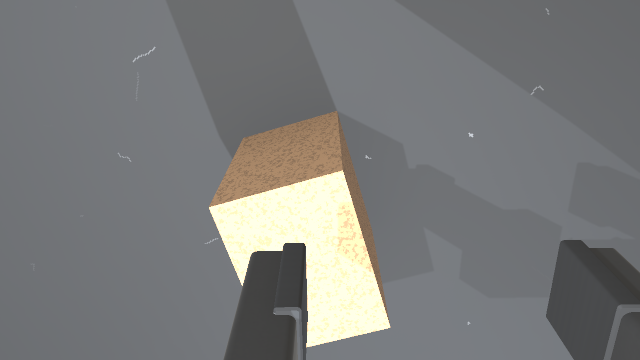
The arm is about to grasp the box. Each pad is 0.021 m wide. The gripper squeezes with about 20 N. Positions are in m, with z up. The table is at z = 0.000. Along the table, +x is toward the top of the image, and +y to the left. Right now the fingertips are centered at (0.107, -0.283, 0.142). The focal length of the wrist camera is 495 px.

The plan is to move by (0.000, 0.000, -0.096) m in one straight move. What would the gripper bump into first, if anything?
The box

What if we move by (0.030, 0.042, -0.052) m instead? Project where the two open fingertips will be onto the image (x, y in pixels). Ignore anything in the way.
(185, 117) and (375, 114)

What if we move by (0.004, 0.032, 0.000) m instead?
(184, 269) and (430, 267)
